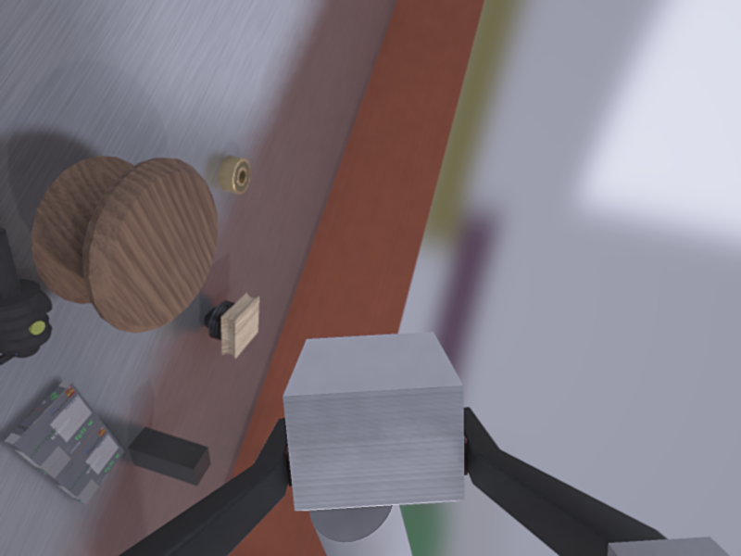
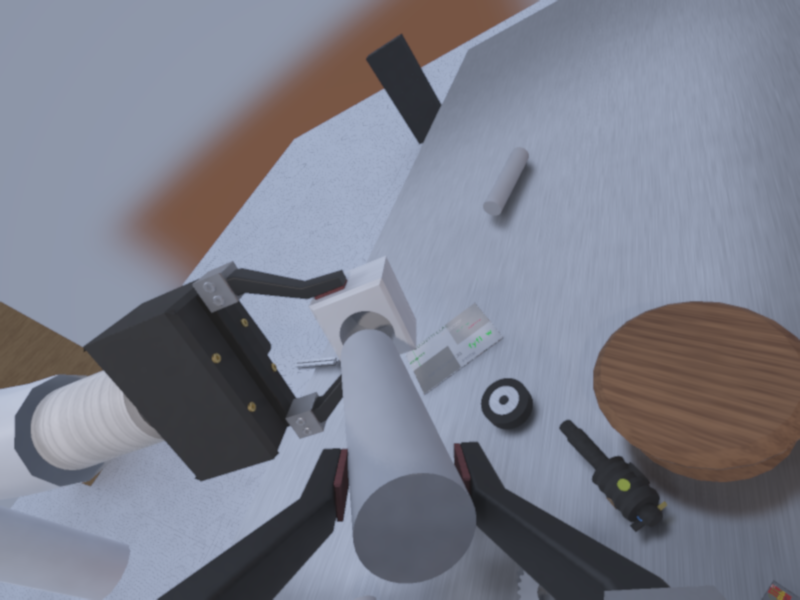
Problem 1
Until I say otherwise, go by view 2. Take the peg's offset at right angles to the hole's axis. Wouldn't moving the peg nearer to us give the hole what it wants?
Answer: Yes

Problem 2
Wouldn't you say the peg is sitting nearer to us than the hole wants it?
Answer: No

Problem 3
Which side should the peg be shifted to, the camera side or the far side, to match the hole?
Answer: The camera side, 4.0 mm.

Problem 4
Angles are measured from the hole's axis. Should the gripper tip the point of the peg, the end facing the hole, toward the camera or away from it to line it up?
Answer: Toward the camera

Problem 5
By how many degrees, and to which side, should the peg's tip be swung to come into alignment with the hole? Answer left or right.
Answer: 8 degrees, right

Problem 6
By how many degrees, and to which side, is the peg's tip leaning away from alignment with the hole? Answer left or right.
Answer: 8 degrees, left

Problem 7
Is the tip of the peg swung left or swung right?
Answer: It's swung left.

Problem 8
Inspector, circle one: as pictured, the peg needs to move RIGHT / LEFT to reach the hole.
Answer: Left
